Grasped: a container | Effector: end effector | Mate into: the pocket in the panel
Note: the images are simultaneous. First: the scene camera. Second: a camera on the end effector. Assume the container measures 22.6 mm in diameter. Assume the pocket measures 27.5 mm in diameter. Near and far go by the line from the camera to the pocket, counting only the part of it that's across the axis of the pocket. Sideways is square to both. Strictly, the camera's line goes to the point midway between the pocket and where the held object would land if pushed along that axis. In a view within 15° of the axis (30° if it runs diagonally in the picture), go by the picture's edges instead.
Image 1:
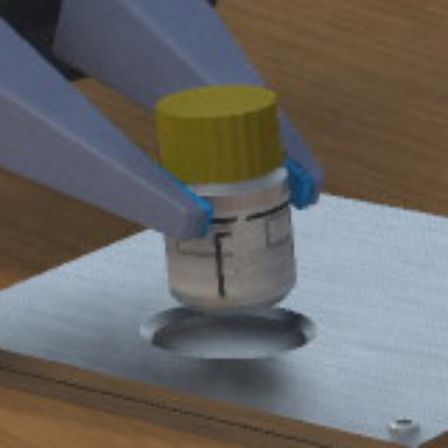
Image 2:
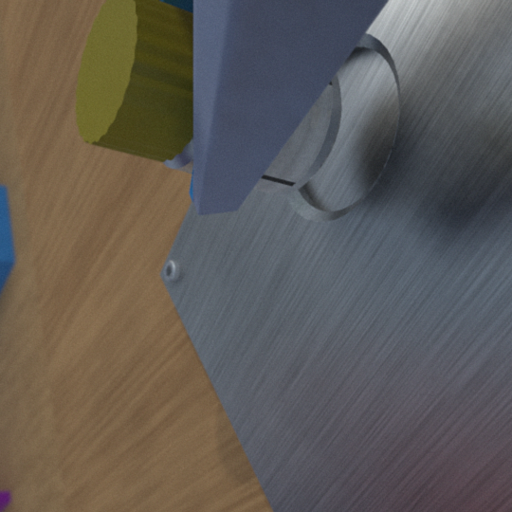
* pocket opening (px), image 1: [228, 329]
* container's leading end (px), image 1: [233, 296]
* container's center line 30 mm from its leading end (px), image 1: [219, 135]
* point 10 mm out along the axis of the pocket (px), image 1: [227, 276]
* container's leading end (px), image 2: [303, 129]
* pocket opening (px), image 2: [331, 129]
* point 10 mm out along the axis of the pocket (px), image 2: [284, 119]
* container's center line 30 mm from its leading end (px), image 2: [142, 79]
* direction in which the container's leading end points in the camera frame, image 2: [0.87, 0.10, 0.49]
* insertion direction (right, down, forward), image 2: [0.88, 0.03, 0.48]
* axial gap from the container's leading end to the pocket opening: 6 mm
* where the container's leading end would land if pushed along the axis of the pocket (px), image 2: [331, 135]
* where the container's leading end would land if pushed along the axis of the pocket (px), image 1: [234, 329]

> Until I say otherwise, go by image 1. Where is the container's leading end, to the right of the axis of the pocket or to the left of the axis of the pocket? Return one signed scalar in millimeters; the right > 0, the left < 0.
+1

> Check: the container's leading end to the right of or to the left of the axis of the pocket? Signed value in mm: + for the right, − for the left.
+1

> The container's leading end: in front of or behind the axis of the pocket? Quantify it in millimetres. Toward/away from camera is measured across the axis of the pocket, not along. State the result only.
0 mm

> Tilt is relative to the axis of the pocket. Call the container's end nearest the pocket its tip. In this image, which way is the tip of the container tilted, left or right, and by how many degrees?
Right, 4 degrees

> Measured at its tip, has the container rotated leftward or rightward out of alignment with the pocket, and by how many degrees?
Rightward, 4°
